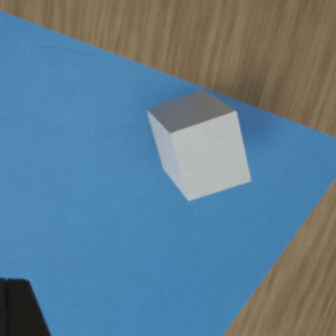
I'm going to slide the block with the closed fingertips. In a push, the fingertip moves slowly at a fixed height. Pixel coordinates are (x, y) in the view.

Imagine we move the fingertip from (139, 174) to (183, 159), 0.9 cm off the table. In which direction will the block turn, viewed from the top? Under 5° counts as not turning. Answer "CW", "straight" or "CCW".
CCW
